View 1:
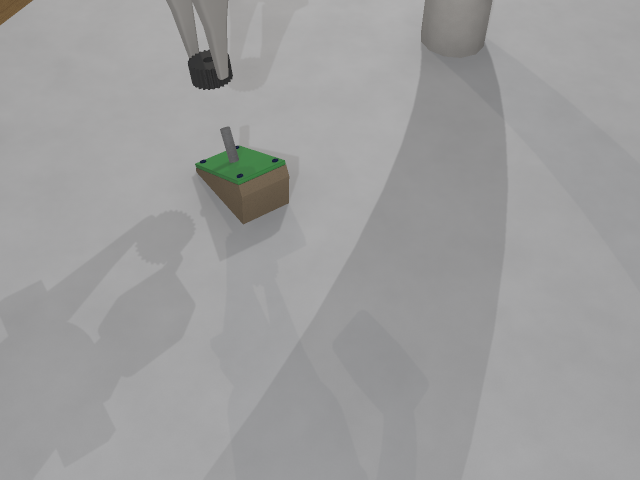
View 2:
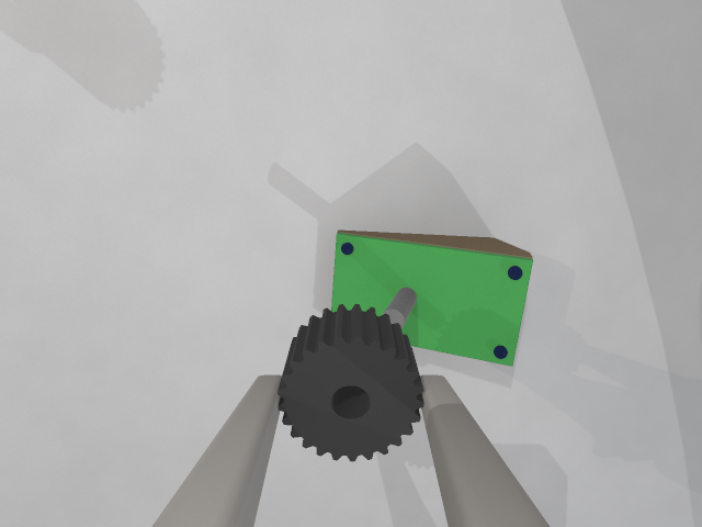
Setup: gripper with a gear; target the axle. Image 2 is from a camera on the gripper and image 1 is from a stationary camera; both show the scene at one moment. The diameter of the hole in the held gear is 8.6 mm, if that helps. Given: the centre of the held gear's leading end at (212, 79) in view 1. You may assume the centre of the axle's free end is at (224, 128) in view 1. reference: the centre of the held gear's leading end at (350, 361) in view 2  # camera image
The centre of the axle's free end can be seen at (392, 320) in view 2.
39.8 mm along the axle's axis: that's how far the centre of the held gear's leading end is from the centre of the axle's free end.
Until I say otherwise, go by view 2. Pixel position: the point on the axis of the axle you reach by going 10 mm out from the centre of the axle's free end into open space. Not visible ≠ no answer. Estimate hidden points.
(386, 331)

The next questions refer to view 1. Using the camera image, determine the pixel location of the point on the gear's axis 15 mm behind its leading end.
(208, 62)

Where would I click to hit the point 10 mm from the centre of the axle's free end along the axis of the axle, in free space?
(221, 116)

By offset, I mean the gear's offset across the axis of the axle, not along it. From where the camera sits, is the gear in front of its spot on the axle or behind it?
behind

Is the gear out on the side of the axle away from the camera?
Yes

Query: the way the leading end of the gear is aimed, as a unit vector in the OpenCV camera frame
[0.10, 0.74, 0.67]

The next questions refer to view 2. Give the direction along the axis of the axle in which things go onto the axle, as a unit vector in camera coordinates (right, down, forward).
[0.30, -0.22, 0.93]

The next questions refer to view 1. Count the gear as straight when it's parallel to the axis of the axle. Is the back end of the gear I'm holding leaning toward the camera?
Yes.

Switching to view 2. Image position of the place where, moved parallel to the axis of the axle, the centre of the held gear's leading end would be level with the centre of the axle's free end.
(385, 311)

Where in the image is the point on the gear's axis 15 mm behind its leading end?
(350, 396)

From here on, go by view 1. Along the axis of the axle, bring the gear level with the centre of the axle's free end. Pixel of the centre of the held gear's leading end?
(226, 126)

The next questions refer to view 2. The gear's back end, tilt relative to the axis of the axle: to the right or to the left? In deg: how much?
right, 17.3°

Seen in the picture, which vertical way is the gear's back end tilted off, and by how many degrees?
Down, 4.7°
